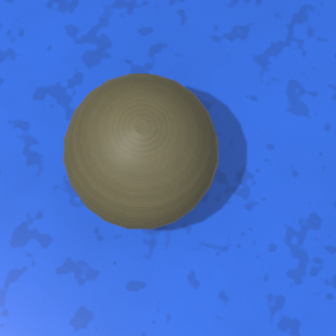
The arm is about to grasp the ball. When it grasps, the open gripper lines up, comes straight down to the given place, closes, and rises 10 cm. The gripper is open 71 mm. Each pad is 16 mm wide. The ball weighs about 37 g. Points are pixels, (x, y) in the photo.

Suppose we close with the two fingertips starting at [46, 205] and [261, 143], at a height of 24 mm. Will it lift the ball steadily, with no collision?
Yes
